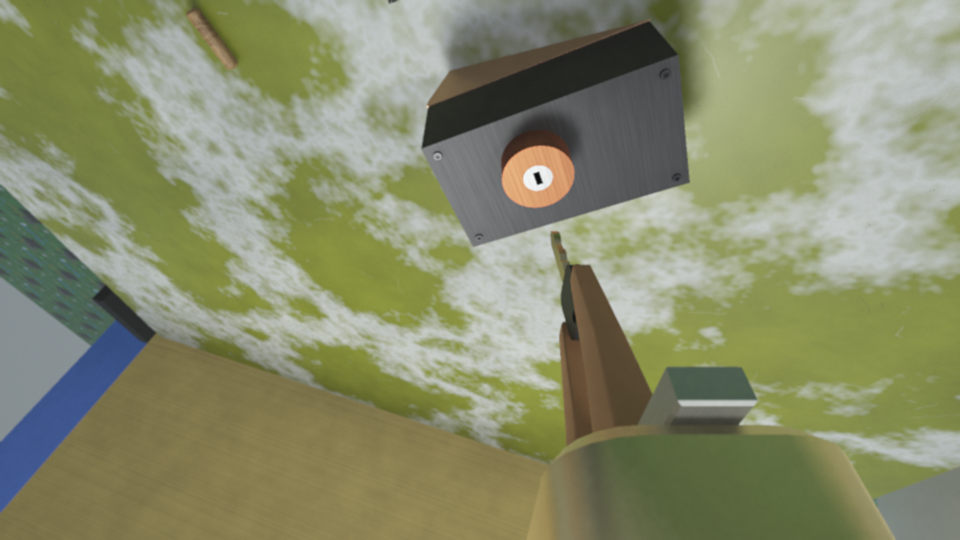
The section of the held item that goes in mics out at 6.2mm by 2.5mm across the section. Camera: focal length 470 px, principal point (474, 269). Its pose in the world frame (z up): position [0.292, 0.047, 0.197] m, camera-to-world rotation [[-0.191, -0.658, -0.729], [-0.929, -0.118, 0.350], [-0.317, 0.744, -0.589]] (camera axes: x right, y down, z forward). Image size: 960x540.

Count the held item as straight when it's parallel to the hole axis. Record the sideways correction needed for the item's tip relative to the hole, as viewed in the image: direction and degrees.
Right, 4.3°
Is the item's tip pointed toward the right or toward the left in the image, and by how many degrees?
Toward the left, 4.3°
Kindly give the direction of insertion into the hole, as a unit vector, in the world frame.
[-0.07, 0.33, -0.94]
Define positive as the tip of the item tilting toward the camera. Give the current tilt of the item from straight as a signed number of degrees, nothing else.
1.7
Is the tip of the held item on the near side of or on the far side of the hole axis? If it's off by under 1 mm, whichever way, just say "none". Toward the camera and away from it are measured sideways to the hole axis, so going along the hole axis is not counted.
none
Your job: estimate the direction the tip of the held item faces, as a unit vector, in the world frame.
[-0.04, 0.41, -0.91]
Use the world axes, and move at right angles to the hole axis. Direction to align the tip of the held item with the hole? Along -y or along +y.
+y
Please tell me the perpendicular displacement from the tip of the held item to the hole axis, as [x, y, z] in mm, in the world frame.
[-0.7, 2.0, 0.8]
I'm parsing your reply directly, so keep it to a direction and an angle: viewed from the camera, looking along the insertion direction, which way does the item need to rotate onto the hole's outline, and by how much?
counterclockwise 21.6°
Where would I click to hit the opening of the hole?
(538, 178)
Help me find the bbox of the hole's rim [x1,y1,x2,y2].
[532, 170, 543, 185]
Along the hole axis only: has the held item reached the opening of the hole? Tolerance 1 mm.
no
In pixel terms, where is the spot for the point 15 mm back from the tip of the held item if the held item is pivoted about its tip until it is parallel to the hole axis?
(559, 260)
